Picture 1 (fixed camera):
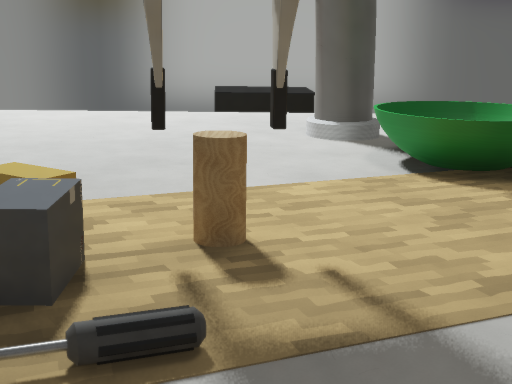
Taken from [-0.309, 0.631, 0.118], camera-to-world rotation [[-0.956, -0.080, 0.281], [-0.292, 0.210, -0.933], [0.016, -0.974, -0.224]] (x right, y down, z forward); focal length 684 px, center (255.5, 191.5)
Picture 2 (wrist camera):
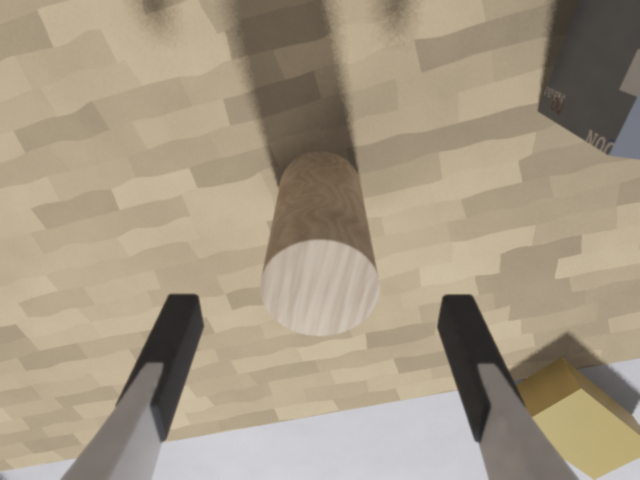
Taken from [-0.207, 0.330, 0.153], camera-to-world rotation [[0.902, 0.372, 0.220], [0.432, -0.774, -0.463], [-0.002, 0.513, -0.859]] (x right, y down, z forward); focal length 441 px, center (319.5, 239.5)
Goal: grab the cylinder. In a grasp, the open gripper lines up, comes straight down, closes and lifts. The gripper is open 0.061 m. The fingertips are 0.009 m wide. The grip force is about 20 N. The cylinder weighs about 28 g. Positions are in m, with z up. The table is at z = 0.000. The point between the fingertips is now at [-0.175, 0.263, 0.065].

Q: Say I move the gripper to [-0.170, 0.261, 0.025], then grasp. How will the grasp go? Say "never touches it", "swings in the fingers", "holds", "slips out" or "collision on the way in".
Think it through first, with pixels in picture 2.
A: Open fingertips: [242, 241] and [420, 241]
Their height above the table: 0.025 m
Way in: clear.
The fingers overlap it by 0.038 m from their tips.
Width at the pads: 0.029 m
Once gripped, the pads press on it about 15° from head-on.
Weight: about 28 g
Center of mass: [320, 231], 0.008 m horizontally from the middle of where it's gripped
The pads can hold that.
Answer: holds

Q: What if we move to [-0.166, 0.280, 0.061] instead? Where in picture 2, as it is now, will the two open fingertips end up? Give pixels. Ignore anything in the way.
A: [262, 262] and [503, 263]

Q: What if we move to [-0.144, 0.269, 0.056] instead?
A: [321, 313] and [535, 313]

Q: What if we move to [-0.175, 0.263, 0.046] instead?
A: [217, 267] and [423, 268]
